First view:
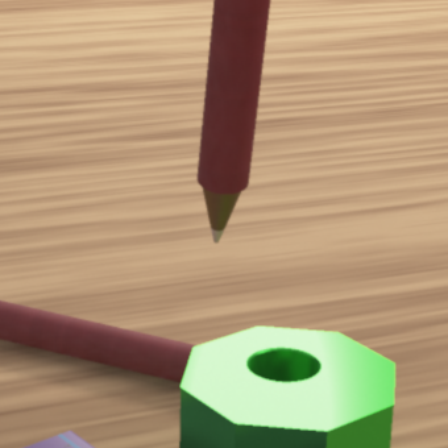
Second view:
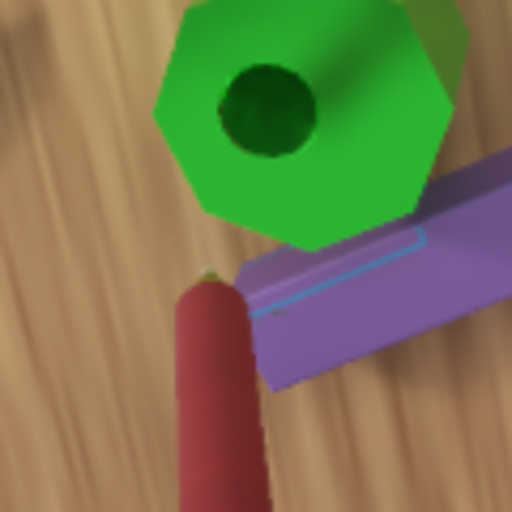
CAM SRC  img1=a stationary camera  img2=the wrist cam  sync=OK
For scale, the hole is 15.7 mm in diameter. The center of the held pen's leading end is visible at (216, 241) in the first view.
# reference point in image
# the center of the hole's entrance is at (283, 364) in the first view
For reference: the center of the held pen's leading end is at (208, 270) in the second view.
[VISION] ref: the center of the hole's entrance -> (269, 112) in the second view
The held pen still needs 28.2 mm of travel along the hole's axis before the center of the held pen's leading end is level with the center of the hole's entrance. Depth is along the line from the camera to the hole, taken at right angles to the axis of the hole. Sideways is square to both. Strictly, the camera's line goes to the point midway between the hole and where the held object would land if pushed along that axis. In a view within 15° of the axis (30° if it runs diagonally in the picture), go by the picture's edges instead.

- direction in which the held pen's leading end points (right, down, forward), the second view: [-0.04, -0.36, 0.93]
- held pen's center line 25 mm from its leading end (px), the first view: (227, 141)
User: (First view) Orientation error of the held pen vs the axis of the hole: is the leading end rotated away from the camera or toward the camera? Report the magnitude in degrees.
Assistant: away, 13°
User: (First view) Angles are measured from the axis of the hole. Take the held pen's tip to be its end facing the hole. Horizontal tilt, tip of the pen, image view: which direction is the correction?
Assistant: Right
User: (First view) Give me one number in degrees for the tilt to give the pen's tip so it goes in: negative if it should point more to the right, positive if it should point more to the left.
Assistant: -4°
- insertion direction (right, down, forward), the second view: [0.19, -0.38, 0.91]
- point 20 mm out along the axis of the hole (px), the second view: (246, 158)
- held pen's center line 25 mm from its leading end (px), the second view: (214, 345)
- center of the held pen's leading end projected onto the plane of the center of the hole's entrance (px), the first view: (212, 360)
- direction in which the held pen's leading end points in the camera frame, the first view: [-0.11, 0.83, 0.55]
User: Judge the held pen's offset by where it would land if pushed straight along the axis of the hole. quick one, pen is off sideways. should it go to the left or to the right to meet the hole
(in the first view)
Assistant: to the right
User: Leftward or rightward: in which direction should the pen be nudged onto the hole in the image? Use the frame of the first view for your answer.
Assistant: Rightward
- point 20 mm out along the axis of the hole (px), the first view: (287, 281)
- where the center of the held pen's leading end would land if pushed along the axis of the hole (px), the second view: (243, 197)
